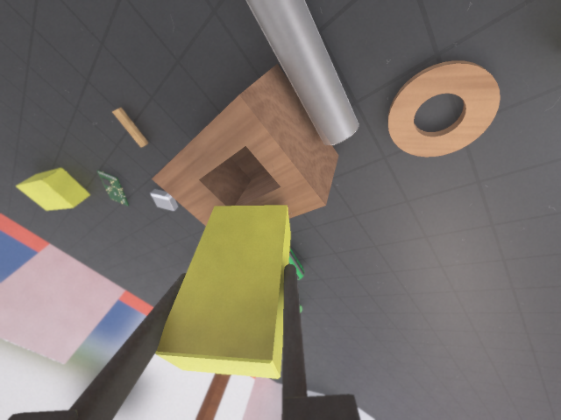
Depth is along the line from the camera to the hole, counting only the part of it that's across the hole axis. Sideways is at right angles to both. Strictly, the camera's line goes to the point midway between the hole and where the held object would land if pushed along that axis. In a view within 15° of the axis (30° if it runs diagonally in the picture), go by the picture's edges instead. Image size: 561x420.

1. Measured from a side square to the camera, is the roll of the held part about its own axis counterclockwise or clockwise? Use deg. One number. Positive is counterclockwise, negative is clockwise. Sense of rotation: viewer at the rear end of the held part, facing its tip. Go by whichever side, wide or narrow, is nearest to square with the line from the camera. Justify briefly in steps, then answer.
Across its tip, its midline runs from [222, 220] to [287, 219]
Square to the camera, that would run from [220, 212] to [287, 227]
So it's rolled about 19° counterclockwise
Final answer: 19
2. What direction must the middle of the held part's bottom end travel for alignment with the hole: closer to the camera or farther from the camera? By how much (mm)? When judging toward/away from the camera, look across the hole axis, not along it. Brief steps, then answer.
Tip at [254, 219], hole at [237, 183]
Gap along the axis ≈ 7.0 mm
Pushed straight in, it lands at [258, 212]
Its miss has a component of 14.4 px farther from the camera
Scale that way ≈ 0.99 px/mm
Offset = 14.4 / 0.99 = 14.5 mm
Final answer: 14.5 mm closer
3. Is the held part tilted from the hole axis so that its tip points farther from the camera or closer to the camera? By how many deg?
6° farther
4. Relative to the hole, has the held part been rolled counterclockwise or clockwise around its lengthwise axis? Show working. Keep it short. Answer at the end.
Across its tip, its midline runs from [222, 220] to [287, 219]
Matched to the hole, that would run from [232, 232] to [280, 205]
So it's rolled about 34° clockwise
Final answer: clockwise
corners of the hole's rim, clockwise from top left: [198, 179], [245, 145], [281, 187], [231, 211]
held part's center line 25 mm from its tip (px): [247, 250]
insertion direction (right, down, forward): [0.30, -0.68, 0.67]
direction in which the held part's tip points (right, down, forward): [0.09, -0.70, 0.71]
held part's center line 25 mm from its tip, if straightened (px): [238, 249]
